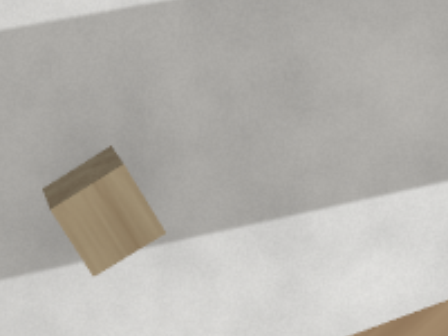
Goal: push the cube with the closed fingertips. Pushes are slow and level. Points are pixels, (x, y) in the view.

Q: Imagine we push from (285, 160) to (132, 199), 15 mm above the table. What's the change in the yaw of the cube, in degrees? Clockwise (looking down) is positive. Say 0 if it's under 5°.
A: 0
